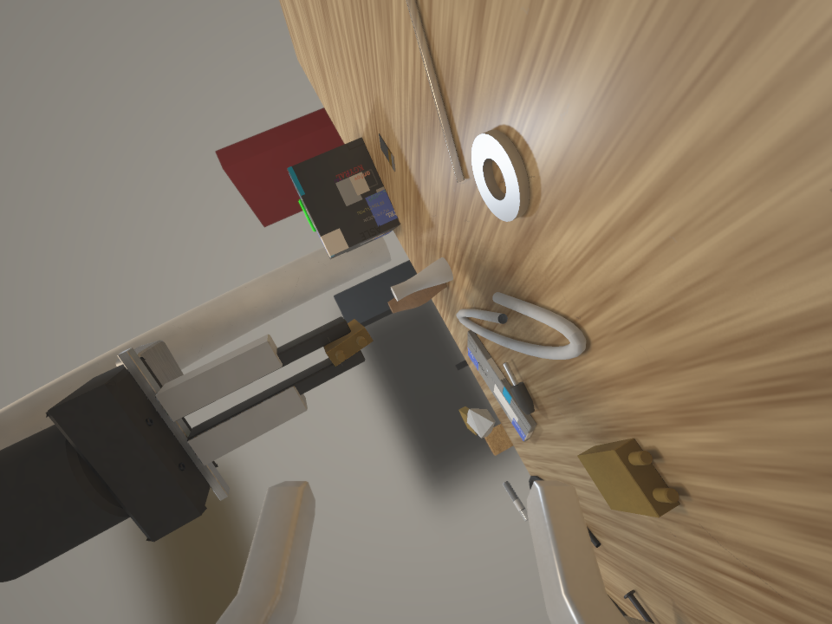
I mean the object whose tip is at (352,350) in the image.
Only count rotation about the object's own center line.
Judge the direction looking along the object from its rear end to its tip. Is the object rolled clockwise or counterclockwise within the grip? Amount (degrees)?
Clockwise, 7°
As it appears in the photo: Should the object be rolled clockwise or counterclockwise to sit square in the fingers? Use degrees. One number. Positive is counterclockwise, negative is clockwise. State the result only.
-7
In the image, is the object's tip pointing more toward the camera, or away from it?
Toward
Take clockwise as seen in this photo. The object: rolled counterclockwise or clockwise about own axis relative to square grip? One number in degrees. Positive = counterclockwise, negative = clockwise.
7
